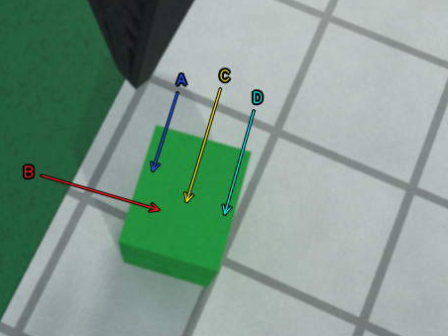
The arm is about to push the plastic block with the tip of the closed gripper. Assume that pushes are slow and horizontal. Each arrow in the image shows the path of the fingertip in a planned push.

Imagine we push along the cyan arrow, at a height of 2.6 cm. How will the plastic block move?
It slides, and turns clockwise by about 35° (seen from above).

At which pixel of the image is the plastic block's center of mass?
(183, 211)

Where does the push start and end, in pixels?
From (253, 110) to (224, 213)
